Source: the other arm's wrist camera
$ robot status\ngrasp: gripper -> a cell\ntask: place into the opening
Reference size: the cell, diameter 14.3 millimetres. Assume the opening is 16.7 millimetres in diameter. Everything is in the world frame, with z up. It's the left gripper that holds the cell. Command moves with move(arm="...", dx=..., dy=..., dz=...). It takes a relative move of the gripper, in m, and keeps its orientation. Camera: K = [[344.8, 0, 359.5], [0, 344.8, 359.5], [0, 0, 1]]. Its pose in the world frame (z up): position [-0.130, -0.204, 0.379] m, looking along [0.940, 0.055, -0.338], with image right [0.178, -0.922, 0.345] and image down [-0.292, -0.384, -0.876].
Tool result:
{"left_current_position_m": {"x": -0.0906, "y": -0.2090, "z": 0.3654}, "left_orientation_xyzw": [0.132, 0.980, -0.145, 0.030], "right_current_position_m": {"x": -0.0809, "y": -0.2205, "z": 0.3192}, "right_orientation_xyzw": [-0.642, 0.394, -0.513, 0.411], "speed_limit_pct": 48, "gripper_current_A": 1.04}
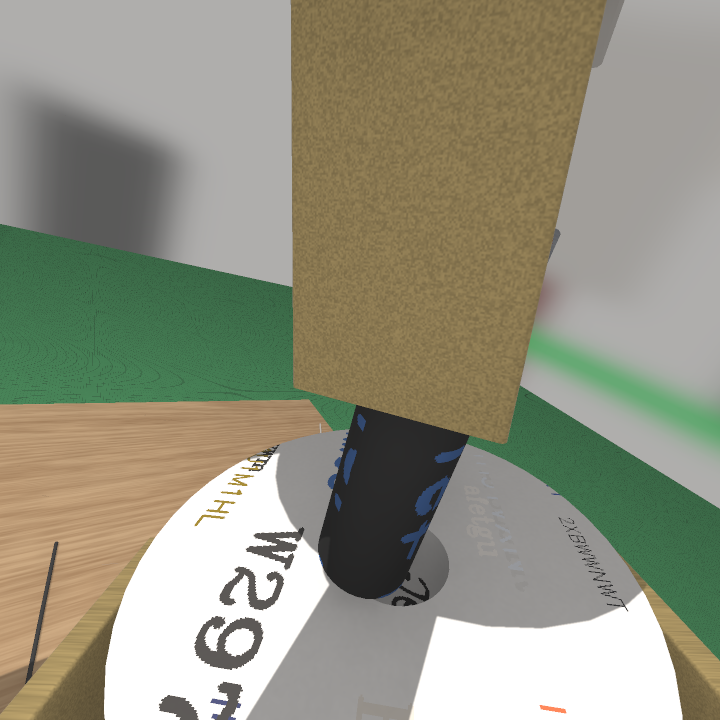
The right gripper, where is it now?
{"x": -0.0809, "y": -0.2205, "z": 0.3192}

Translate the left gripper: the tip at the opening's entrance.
move(arm="left", dx=0.0025, dy=-0.0055, dz=-0.0004)
